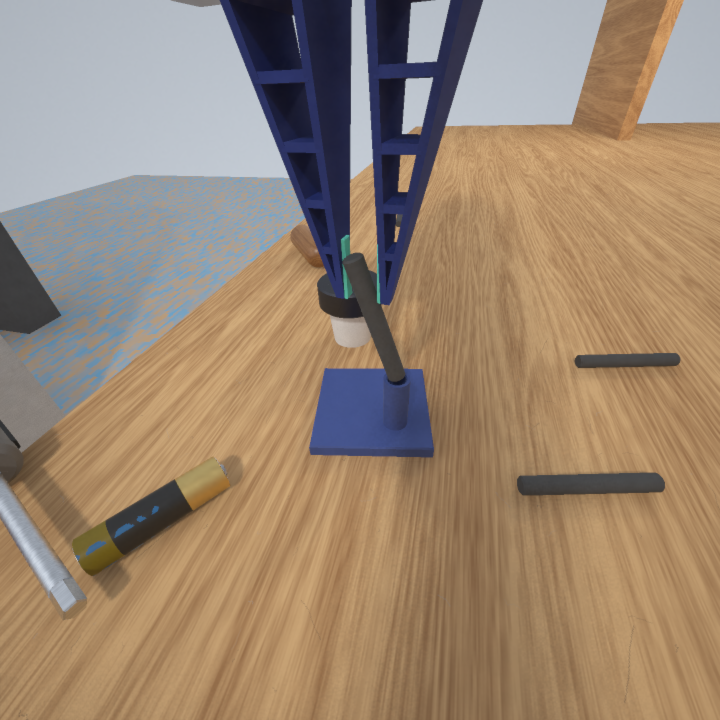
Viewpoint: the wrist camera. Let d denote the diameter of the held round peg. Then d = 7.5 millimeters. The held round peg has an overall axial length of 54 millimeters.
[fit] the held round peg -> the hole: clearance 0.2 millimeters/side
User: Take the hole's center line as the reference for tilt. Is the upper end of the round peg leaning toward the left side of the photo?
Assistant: Yes
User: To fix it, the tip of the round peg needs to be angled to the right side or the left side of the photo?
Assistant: It needs to be angled to the left side.
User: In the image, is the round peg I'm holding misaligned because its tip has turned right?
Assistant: Yes
